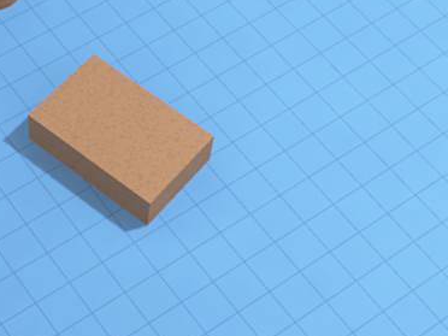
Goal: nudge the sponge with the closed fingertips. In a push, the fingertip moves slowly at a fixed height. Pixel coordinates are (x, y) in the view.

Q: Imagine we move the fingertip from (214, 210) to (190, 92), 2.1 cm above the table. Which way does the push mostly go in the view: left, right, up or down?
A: up

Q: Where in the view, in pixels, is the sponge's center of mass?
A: (119, 137)

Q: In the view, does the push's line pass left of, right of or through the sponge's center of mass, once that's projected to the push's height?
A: Right of it

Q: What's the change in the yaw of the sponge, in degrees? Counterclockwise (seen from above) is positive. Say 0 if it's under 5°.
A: 38
